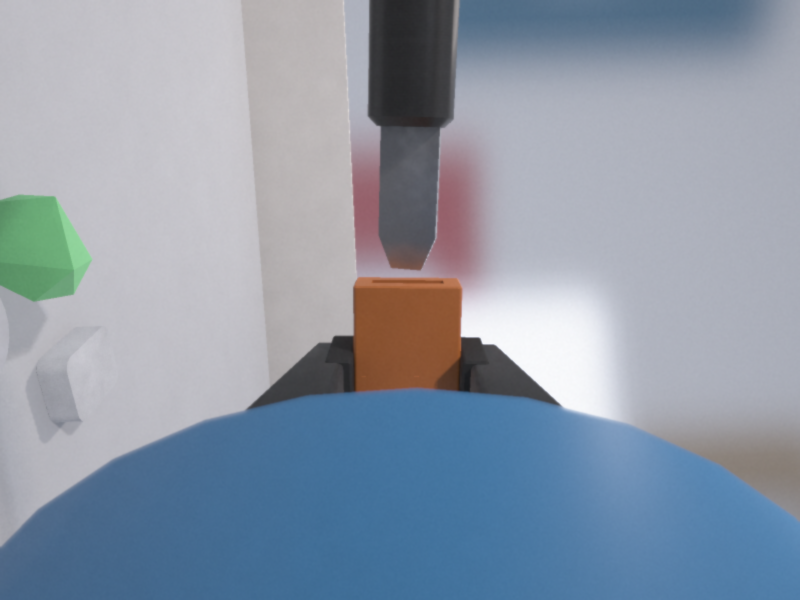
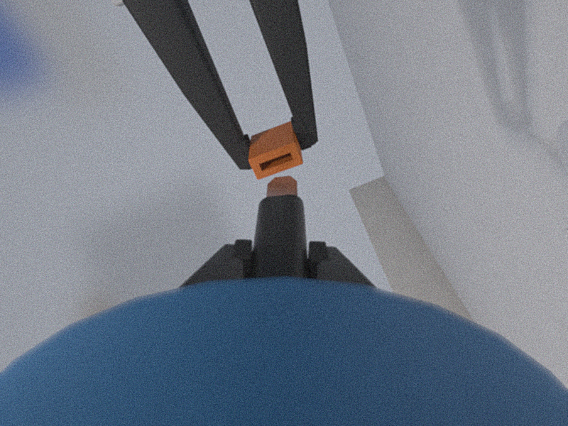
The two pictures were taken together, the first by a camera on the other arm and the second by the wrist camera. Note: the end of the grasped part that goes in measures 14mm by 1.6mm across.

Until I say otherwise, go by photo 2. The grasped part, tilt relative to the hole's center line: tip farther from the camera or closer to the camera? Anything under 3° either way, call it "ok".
ok

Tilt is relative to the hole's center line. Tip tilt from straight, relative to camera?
2° away from the camera.

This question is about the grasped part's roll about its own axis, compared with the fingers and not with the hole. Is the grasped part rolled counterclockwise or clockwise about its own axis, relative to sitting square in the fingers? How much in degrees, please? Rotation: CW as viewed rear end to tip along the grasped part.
counterclockwise, 8°

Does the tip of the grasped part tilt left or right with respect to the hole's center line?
right

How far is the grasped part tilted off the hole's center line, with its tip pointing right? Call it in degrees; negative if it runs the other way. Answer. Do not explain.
2

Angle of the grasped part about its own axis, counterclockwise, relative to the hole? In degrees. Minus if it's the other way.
-14

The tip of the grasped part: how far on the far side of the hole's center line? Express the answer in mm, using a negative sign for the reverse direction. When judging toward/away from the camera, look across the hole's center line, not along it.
8

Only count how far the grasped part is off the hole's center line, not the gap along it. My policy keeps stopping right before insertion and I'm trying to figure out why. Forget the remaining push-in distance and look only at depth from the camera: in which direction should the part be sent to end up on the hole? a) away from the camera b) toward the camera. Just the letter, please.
b

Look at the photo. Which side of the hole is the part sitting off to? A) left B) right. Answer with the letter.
B

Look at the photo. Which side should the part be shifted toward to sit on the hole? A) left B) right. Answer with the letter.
A
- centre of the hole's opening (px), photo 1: (407, 281)
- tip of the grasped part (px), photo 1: (406, 269)
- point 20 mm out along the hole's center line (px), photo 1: (408, 194)
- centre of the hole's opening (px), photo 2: (276, 161)
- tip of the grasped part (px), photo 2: (282, 177)
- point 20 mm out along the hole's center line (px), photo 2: (276, 180)
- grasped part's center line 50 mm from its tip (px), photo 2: (281, 229)
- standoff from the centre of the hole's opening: 2 mm
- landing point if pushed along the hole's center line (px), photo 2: (282, 175)
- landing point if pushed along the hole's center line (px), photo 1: (406, 275)

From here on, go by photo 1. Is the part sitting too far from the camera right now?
Yes
